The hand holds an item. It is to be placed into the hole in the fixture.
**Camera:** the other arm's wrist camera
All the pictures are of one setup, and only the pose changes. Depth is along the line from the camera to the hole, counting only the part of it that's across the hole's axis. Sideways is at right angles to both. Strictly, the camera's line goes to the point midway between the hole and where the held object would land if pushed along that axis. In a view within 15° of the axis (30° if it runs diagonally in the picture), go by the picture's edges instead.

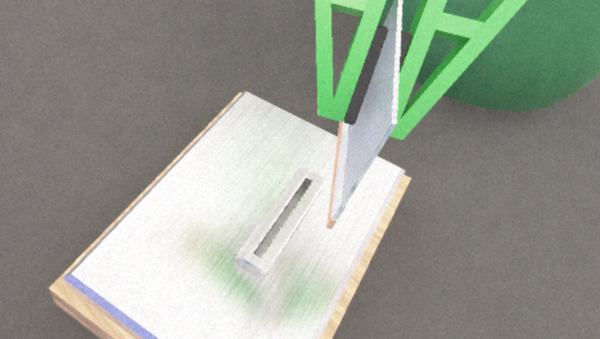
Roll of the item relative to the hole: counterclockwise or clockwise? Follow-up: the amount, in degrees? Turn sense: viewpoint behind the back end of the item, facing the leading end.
20° counterclockwise

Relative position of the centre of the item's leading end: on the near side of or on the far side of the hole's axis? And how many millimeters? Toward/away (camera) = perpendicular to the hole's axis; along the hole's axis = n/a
2 mm to the near side

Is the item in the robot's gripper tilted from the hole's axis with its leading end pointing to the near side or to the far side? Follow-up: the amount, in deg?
8° to the far side

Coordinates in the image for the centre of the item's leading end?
(336, 169)

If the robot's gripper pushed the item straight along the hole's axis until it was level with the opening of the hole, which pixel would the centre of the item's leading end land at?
(307, 230)

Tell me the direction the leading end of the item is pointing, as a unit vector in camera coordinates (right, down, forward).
[-0.02, 0.52, 0.85]

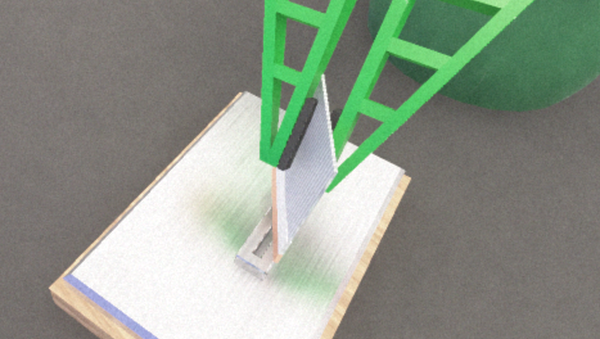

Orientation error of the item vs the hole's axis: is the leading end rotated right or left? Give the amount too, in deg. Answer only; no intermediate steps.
6° left

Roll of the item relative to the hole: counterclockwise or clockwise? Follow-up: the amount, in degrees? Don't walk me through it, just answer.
29° counterclockwise

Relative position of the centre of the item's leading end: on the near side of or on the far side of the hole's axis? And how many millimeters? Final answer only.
2 mm to the near side

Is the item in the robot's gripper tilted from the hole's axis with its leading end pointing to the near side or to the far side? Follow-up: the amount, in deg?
3° to the near side

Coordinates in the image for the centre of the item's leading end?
(274, 213)

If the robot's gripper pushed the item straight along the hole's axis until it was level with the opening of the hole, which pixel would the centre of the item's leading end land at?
(273, 215)

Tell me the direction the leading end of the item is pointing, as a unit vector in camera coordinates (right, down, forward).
[-0.20, 0.63, 0.75]

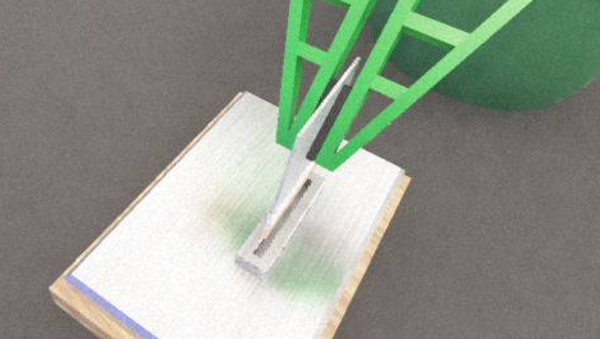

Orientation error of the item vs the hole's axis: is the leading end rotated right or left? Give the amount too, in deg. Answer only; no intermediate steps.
0°

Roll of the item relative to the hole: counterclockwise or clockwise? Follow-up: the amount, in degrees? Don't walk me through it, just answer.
0°

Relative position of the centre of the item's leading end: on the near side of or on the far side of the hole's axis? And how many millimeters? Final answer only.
0 mm

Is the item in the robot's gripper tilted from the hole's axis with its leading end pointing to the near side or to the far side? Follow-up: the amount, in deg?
0°

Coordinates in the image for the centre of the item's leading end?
(291, 198)

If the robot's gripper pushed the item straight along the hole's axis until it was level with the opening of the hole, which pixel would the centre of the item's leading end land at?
(284, 214)

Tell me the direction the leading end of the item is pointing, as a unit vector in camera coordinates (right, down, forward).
[-0.07, 0.63, 0.77]

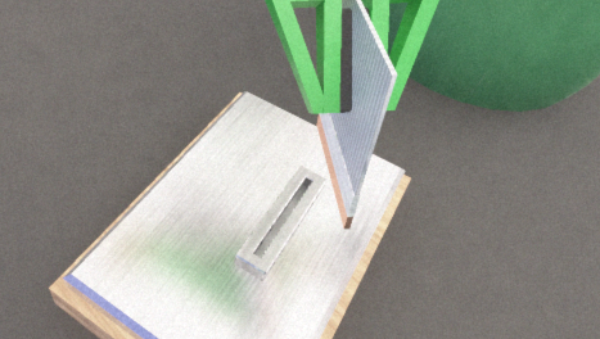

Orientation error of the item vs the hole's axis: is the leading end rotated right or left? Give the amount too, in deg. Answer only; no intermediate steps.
8° right

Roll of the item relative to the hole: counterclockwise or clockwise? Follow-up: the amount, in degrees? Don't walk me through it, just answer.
35° counterclockwise

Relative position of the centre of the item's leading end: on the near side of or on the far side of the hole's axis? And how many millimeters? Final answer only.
5 mm to the near side

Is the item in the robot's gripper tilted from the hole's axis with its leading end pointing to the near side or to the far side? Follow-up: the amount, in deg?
0°

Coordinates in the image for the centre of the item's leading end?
(331, 171)

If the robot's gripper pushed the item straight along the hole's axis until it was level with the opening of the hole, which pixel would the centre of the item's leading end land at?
(300, 239)

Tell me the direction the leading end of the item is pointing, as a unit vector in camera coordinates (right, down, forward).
[0.05, 0.68, 0.73]

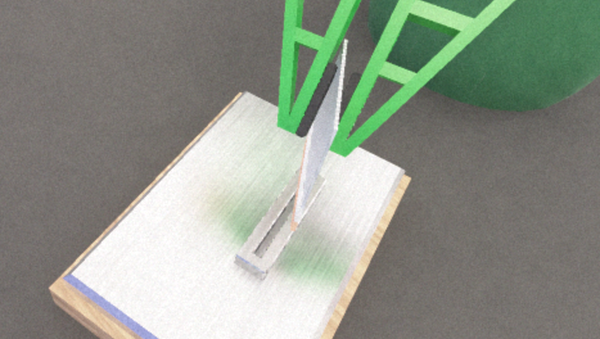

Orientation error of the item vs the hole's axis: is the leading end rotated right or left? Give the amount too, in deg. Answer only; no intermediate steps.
0°

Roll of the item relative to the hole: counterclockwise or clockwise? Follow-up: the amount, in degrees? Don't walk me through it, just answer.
19° counterclockwise

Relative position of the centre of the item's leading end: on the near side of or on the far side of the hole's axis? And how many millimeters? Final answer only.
6 mm to the far side

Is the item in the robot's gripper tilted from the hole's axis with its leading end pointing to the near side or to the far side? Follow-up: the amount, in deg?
0°

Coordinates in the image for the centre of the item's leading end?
(299, 184)

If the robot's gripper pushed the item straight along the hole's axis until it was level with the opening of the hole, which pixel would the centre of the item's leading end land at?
(293, 200)

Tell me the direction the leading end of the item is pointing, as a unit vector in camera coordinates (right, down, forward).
[-0.07, 0.63, 0.77]

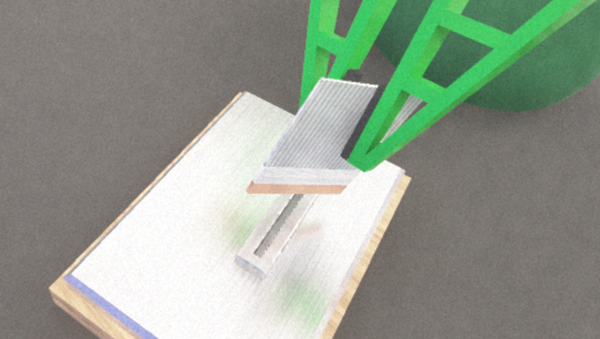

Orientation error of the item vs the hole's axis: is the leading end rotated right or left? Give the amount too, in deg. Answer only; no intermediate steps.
13° left

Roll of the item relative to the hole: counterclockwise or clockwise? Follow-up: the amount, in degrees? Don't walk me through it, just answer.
41° clockwise

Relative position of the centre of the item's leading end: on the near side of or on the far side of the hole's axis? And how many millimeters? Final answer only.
2 mm to the far side

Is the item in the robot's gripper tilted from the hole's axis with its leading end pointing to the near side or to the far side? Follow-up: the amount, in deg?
11° to the near side

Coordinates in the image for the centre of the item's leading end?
(295, 192)

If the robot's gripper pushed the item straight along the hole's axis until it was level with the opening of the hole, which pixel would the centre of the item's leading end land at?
(289, 208)

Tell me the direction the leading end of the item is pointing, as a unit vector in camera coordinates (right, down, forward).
[-0.34, 0.65, 0.68]

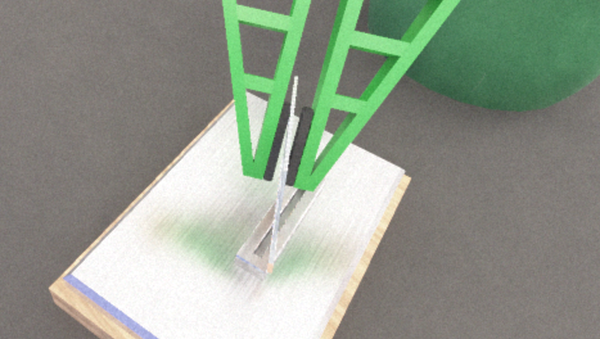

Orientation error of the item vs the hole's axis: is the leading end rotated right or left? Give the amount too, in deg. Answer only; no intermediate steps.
7° right

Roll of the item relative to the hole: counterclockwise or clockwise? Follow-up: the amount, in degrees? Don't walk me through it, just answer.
22° counterclockwise

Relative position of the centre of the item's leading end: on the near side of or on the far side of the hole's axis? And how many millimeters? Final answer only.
5 mm to the near side

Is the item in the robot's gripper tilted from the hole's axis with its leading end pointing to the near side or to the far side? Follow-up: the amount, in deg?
1° to the near side

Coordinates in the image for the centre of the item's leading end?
(275, 223)

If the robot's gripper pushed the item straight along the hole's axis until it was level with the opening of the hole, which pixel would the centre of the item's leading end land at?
(274, 226)

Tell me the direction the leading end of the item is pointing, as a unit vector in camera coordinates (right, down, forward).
[0.03, 0.68, 0.73]

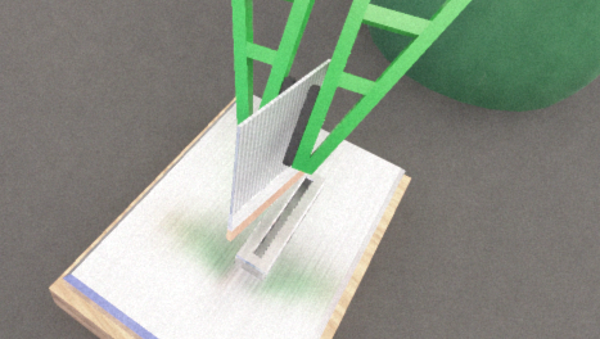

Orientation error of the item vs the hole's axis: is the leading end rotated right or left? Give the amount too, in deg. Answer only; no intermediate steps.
5° right

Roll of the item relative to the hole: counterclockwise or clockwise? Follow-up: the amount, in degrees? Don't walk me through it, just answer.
10° clockwise

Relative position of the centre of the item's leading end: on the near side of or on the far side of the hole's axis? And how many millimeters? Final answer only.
5 mm to the near side

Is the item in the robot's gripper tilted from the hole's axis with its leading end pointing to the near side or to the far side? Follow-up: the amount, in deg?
2° to the near side

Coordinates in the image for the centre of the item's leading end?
(267, 204)

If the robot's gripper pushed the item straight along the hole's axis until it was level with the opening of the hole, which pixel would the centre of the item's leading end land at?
(261, 222)

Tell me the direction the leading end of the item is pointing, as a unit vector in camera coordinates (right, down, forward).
[-0.01, 0.68, 0.73]
